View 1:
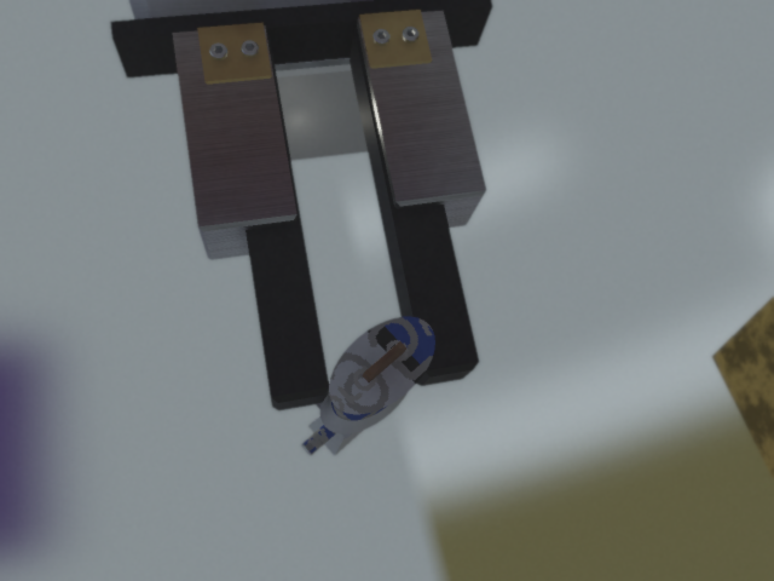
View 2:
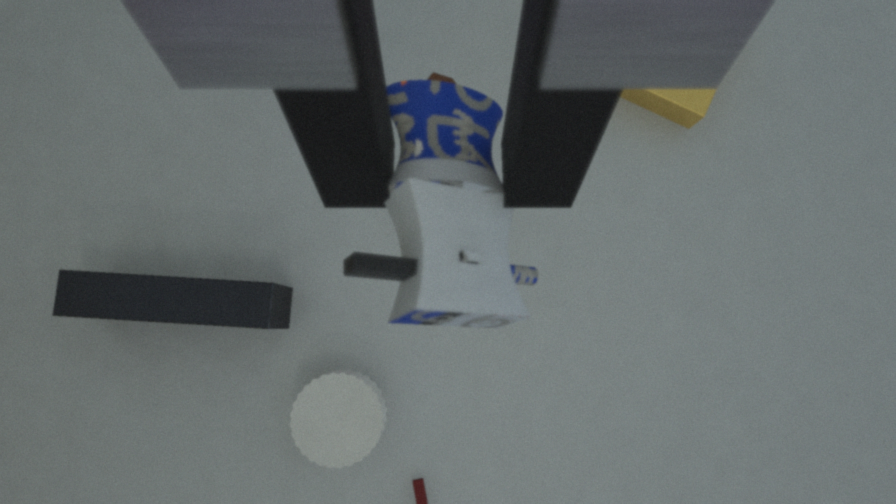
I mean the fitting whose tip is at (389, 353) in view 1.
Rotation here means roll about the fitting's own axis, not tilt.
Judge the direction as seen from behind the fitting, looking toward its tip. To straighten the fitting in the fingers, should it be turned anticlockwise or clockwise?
Anticlockwise

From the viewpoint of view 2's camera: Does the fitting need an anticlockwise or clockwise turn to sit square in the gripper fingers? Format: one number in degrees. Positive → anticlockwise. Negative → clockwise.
+31.9
